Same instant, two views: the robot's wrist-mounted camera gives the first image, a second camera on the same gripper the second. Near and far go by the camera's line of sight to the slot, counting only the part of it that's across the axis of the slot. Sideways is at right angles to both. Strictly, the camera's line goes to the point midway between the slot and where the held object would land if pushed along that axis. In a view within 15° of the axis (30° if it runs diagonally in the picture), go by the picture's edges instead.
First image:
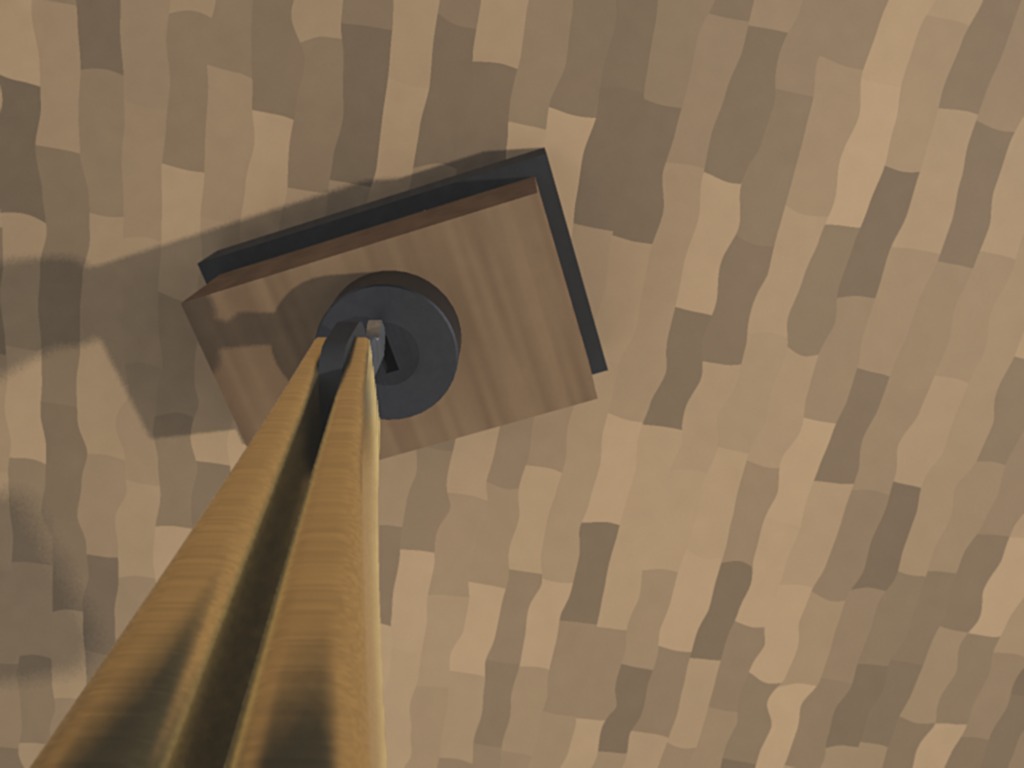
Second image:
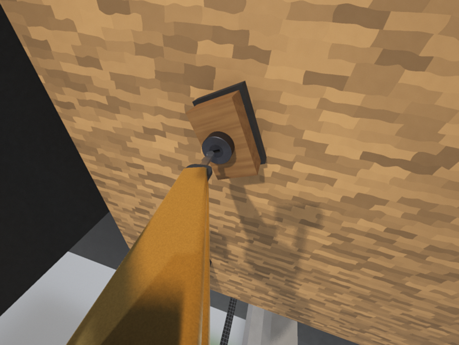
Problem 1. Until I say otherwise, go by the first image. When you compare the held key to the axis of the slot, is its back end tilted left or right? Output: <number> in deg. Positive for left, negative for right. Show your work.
Leading end at x=378, y=333
10 mm back along its center line: x=370, y=349
If it were straight, that would be at x=370, y=349
The difference has a component of 0.0 px right
At about 5.36 px/mm, that's 0.0 / 5.36 = 0.0 mm
Its back end leans asin(0.0 / 10) = 0° that way
Final answer: 0

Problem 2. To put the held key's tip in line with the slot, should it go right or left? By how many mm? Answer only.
3.2 mm right

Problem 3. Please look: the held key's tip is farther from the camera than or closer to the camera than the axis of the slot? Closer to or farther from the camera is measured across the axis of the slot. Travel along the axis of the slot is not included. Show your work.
The first image: leading end at x=378, y=333, slot at x=386, y=354
The second image: leading end at x=211, y=152, slot at x=216, y=151
Let g be the gap along the axis, d the offset away from the first image's camera, and s the offset to the right in the first image
s ≈ -3.2 mm
In the first image it looks -3.3 mm out along the axis: 0.35 g + 0.94 d + 0.02 s = -3.3
In the second image it looks 3.0 mm out along the axis: 0.6 g - 0.12 d - 0.79 s = 3.0
Solving: g = 0.1 mm, d = -3.5 mm
Final answer: Closer

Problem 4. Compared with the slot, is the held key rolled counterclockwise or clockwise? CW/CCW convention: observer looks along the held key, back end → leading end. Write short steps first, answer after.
Across its leading end, its midline runs from x=372, y=333 to x=384, y=333
Matched to the slot, that would run from x=372, y=335 to x=384, y=331
So it's rolled about 17° clockwise
Final answer: Clockwise

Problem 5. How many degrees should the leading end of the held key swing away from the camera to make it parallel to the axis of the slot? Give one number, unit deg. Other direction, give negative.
0
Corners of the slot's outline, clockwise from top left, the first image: x=372, y=339, x=386, y=335, x=399, y=369, x=386, y=373
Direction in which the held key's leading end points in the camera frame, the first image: [0.00, -0.36, 0.93]
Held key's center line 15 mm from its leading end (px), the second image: x=205, y=160
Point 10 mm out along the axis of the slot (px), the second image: x=212, y=156
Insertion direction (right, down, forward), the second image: [0.27, -0.59, 0.76]
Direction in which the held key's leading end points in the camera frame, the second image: [0.27, -0.59, 0.76]
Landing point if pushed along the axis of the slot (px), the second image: x=211, y=152
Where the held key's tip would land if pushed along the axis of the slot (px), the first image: x=378, y=333
